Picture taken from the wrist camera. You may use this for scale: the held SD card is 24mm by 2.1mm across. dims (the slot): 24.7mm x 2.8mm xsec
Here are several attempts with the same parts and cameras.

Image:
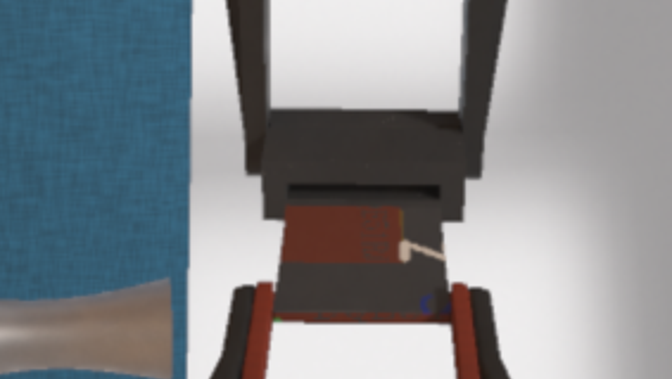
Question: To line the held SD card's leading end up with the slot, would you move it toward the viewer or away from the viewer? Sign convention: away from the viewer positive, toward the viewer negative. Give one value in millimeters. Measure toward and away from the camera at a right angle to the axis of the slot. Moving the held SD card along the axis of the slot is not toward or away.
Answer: 0
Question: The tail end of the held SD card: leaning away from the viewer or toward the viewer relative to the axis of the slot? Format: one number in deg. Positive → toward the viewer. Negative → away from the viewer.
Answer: 0
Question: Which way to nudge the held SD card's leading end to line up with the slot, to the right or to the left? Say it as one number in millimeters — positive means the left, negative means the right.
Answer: 0
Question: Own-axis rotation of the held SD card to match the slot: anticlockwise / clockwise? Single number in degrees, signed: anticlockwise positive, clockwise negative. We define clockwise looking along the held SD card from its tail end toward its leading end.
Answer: 0
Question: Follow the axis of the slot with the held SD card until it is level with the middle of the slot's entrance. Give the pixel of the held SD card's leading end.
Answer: x=363, y=192

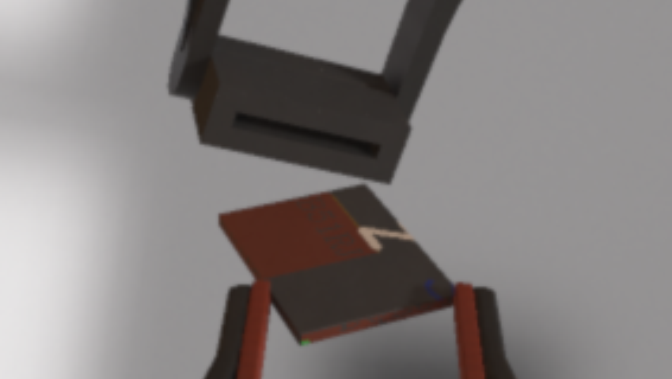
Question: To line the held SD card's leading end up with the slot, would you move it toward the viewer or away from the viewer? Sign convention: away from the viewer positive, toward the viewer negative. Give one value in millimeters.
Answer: -4
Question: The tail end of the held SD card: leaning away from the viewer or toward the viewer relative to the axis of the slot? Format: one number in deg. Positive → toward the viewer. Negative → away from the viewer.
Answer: -7
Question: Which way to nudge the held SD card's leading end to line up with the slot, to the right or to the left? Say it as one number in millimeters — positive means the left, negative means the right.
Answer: -6
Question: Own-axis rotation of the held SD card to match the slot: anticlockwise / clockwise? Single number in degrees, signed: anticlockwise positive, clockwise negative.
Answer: -18
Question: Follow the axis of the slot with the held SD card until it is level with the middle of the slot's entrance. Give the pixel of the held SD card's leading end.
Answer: x=281, y=167

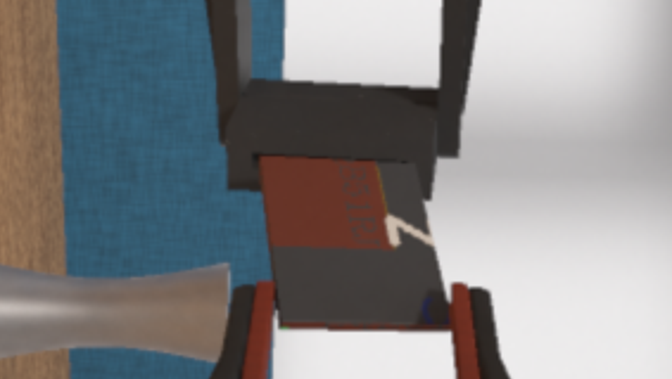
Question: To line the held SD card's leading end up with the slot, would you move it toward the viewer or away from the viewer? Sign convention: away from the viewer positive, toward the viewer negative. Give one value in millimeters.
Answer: 4
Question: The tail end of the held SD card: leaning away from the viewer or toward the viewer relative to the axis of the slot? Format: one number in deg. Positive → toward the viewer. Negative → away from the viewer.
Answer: -16
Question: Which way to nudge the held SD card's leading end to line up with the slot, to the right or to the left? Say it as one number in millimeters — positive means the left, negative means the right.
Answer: 1
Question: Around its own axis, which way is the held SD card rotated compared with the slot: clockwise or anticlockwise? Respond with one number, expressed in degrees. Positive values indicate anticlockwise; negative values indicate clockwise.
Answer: -11
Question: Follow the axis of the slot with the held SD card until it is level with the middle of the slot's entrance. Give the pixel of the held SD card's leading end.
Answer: x=342, y=146

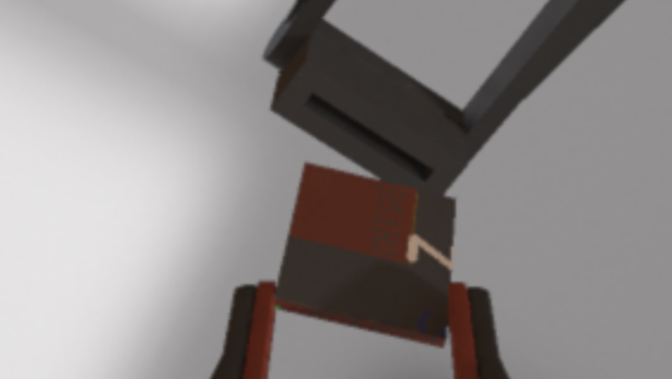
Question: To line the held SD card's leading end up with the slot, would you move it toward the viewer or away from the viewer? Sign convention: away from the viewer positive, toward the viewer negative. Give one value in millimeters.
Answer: 1
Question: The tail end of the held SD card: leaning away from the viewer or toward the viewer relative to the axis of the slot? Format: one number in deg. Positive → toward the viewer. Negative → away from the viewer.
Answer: -9
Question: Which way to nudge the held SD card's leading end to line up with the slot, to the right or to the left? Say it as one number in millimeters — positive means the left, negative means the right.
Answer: 2
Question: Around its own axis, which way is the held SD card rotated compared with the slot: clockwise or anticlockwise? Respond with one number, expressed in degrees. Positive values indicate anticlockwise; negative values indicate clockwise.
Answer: 21
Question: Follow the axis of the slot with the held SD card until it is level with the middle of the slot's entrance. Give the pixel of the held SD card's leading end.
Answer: x=381, y=134

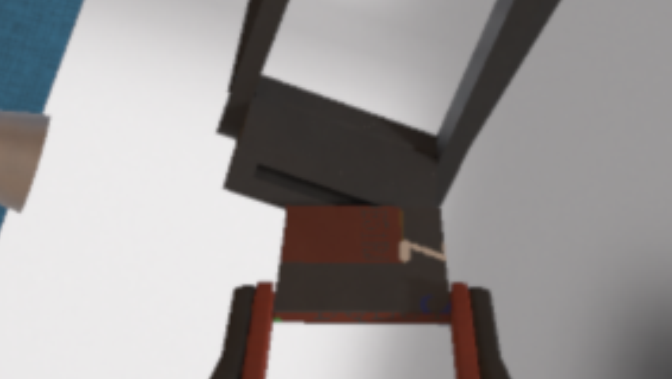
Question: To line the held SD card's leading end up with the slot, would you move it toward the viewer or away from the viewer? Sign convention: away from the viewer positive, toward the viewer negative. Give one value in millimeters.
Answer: 1
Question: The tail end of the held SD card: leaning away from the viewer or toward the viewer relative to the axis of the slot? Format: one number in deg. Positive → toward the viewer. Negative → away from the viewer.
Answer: 5
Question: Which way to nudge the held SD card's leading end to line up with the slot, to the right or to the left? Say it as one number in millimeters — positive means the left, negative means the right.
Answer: 6
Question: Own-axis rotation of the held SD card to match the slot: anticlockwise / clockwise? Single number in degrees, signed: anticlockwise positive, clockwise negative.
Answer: -20
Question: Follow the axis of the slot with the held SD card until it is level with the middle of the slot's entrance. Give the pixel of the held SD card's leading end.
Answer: x=365, y=192

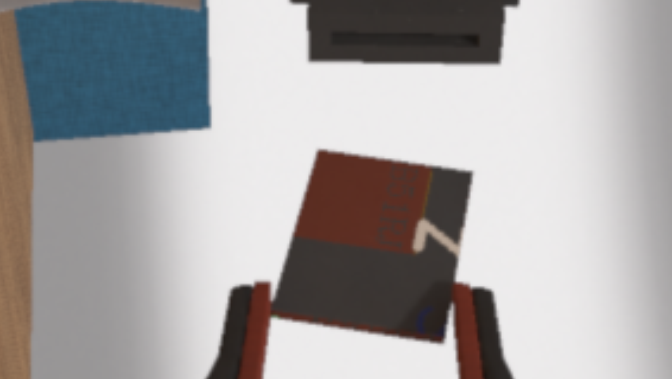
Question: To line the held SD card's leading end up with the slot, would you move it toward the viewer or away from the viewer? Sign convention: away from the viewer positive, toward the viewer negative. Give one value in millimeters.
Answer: -1
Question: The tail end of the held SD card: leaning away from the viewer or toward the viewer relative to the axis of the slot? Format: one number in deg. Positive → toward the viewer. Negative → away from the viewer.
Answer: 1
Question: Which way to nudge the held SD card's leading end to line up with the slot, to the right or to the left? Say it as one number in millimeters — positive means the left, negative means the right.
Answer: -2
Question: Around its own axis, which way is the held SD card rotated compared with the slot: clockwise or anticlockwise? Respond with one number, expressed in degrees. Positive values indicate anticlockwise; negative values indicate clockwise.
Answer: -1
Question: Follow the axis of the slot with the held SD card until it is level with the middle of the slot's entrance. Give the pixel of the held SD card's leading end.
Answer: x=394, y=46

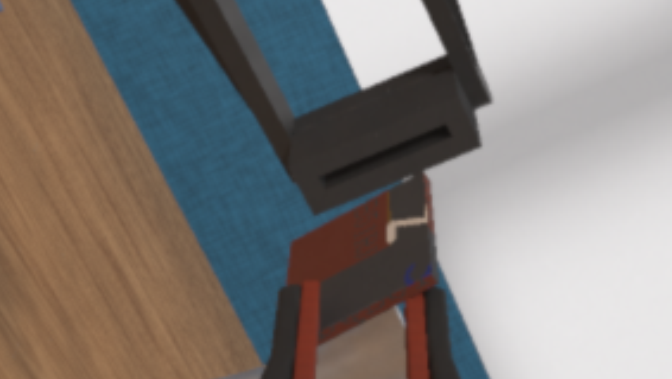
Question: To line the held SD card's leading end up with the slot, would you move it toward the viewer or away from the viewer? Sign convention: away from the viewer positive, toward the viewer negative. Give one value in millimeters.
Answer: 4
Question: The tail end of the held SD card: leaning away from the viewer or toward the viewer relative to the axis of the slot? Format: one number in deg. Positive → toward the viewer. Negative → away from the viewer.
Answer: 0
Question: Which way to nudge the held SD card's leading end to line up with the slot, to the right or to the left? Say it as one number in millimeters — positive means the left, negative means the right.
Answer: -4
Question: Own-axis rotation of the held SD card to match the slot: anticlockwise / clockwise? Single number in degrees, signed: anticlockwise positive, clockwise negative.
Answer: -6
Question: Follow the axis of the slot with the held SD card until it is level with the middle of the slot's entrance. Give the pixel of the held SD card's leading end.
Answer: x=361, y=137

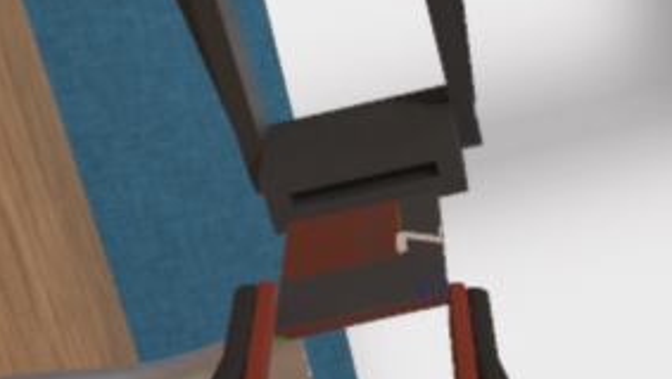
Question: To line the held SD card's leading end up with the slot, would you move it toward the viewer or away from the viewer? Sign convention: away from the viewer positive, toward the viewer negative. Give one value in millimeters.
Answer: 0
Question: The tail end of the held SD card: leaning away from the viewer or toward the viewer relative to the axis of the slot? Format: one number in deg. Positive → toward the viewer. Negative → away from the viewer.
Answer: 0
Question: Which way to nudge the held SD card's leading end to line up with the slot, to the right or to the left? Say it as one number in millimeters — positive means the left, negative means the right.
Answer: 0
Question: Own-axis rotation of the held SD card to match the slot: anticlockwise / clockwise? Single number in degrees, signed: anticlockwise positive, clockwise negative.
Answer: 0
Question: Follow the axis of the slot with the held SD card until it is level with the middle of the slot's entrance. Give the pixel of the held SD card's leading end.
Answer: x=363, y=184
